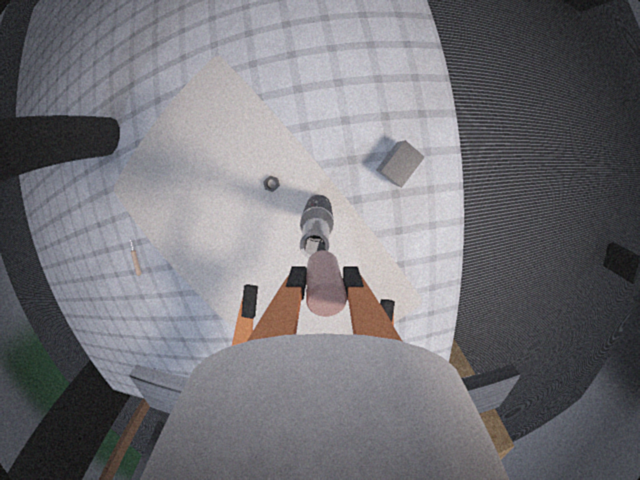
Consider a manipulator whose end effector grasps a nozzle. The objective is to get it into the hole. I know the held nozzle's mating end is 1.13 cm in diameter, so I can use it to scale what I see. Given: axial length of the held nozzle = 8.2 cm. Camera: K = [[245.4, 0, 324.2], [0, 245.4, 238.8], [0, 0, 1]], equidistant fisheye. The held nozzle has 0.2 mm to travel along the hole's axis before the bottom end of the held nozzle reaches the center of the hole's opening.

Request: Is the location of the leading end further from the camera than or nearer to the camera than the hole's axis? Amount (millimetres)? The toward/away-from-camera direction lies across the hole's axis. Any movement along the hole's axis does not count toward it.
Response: nearer, 3.7 mm
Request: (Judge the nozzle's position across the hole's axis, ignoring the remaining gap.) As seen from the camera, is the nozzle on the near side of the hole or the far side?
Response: near
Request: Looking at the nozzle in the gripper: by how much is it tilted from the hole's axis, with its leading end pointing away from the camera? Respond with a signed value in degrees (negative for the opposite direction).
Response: 0
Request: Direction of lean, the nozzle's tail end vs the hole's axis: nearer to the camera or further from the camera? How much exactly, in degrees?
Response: 0°
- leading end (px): [320, 241]
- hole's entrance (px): [314, 245]
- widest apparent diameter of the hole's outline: 22 px
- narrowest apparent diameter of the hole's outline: 21 px
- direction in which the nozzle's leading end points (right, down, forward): [-0.05, -0.33, 0.94]
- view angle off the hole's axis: 21°
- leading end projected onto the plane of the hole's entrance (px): [320, 241]
